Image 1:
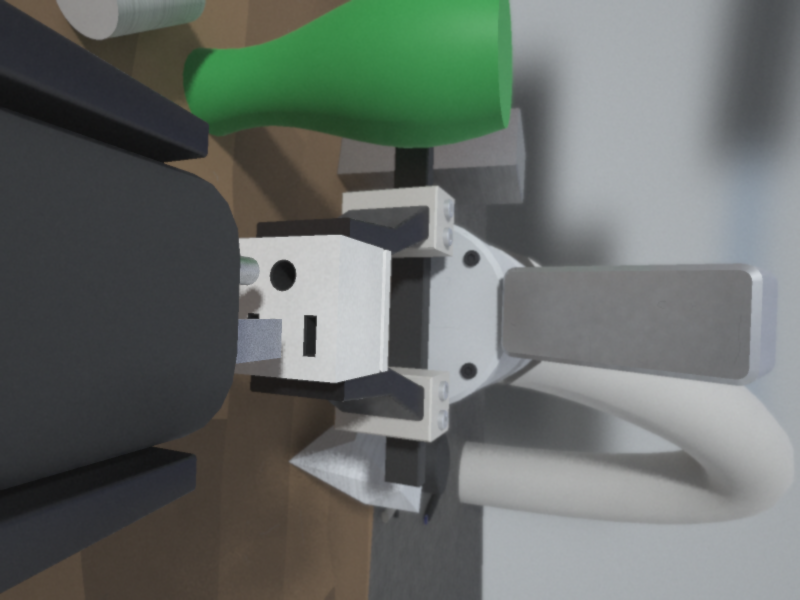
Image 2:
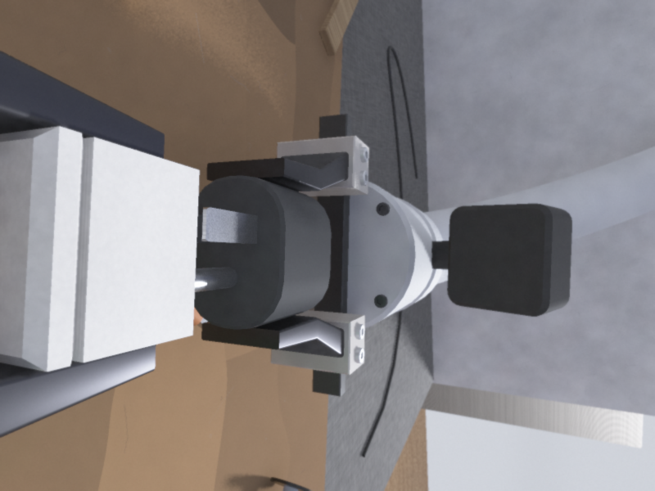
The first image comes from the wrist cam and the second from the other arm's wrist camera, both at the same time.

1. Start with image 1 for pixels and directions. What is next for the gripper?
It's lined up and straight, so push it straight in.
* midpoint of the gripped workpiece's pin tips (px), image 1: [248, 305]
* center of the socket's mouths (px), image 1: [281, 306]
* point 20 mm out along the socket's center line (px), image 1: [201, 303]
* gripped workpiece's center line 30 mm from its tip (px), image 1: [75, 301]
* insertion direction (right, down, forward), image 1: [0.39, 0.04, 0.92]
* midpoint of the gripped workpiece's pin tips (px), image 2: [176, 251]
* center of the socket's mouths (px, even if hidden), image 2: [139, 250]
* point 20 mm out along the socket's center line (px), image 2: [213, 252]
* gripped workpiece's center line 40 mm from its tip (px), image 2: [277, 252]
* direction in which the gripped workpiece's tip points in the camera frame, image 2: [-0.37, -0.03, -0.93]
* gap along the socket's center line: 9.1 mm
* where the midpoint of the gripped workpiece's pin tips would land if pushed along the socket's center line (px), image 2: [138, 249]
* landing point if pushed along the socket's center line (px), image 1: [280, 307]
